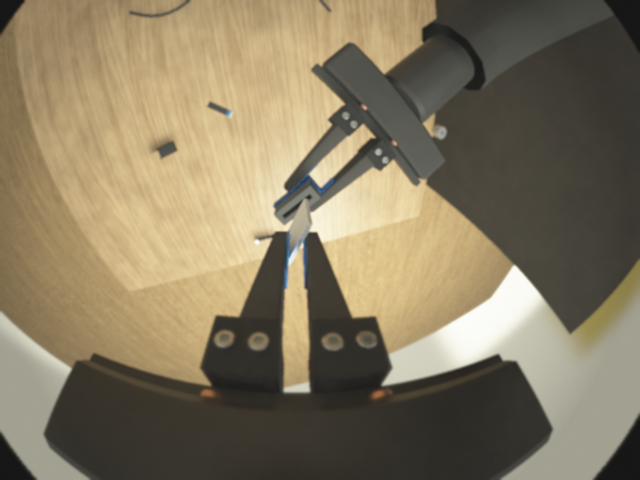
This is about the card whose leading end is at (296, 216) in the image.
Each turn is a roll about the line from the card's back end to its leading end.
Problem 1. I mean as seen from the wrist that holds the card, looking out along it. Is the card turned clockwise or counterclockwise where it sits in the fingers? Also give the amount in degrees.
Clockwise, 24.5 degrees

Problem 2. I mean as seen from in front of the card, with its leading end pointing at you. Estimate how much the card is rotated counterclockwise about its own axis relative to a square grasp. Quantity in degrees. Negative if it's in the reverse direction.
24.5
